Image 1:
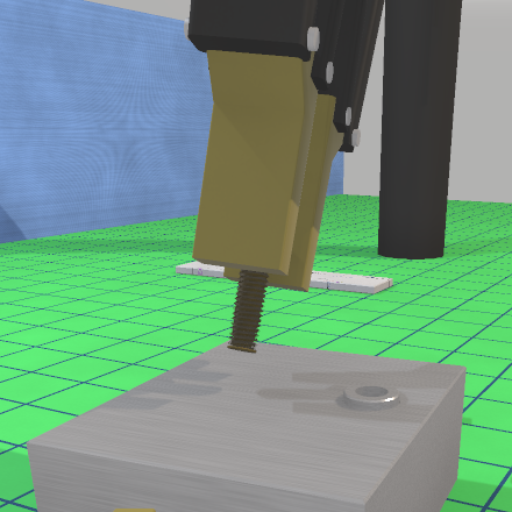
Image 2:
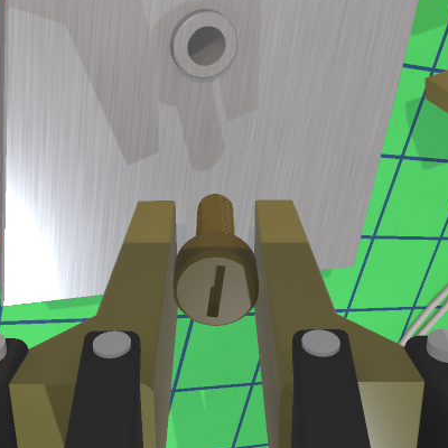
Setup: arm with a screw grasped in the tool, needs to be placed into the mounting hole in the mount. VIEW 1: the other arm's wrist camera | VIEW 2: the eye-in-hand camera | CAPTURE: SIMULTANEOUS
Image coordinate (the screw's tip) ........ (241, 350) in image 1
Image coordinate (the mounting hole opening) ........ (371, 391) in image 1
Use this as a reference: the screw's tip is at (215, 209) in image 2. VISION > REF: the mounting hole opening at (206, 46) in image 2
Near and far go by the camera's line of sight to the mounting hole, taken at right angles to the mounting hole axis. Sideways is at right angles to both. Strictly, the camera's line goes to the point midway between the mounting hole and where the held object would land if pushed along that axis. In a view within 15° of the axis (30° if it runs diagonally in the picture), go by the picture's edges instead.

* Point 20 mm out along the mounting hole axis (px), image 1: (373, 312)
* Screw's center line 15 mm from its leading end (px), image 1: (251, 292)
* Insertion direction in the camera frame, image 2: [-0.36, -0.40, 0.84]
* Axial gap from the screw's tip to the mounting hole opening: 8 mm
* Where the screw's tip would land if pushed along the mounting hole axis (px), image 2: (202, 193)
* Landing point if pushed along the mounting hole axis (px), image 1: (242, 379)
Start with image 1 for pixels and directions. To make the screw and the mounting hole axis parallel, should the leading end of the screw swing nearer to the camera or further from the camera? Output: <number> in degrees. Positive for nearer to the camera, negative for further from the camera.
-19.3
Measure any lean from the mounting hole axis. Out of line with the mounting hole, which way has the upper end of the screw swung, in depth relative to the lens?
Away from the lens
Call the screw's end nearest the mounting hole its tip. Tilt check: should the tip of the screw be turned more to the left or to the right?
right
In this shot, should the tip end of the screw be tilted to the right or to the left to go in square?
It should be tilted to the right.
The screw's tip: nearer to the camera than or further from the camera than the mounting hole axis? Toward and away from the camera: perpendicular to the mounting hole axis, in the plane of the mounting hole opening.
Further
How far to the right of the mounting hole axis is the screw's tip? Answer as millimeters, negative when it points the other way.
-33
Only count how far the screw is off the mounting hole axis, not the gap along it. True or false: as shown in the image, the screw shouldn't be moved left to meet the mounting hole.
True
